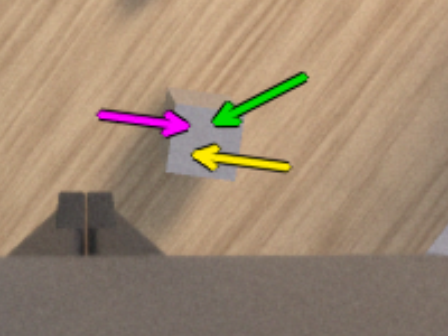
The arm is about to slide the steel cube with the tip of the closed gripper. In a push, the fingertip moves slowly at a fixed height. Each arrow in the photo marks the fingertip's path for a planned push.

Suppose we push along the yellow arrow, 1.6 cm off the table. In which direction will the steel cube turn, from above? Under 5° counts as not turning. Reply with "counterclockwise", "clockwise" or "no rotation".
clockwise

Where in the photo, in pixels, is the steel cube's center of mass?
[199, 132]

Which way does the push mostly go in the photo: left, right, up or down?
left

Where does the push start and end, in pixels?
From [286, 167] to [196, 154]
